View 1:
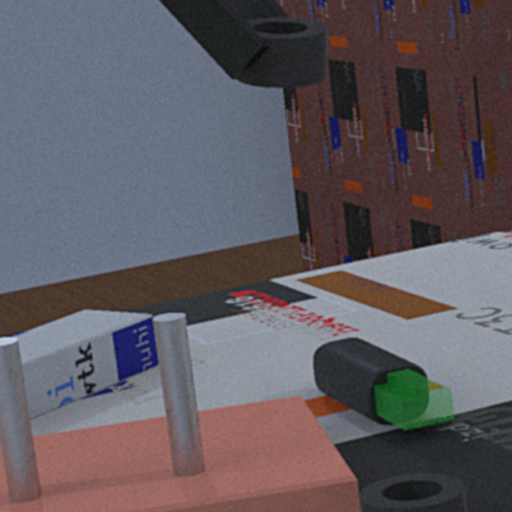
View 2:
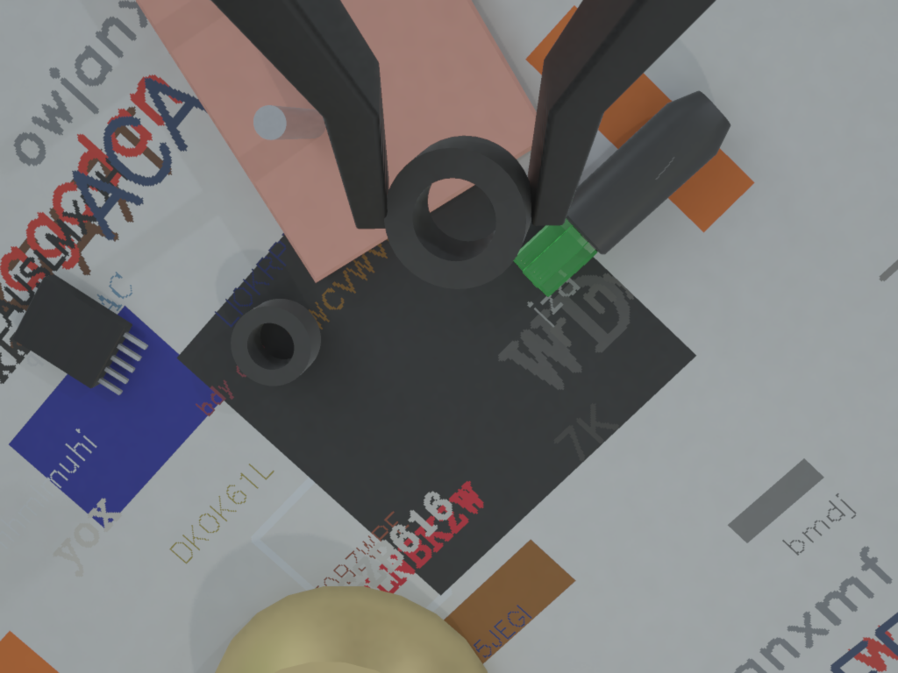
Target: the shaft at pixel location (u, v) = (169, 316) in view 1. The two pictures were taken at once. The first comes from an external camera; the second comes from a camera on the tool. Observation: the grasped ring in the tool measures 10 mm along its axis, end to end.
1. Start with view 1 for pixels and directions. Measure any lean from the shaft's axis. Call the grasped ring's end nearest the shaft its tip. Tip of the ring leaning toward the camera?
No
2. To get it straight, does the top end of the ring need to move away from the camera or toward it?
Away
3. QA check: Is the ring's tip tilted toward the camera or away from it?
The tip is tilted 8.1° away from the camera.
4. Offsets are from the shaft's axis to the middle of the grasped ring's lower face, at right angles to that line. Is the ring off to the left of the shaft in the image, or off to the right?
It's off to the right.
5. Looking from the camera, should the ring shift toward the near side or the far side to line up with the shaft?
Near side
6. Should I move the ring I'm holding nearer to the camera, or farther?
I should move it nearer.
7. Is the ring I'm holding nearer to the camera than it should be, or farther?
It's farther than it should be.
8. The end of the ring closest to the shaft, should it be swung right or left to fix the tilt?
It should be swung right.
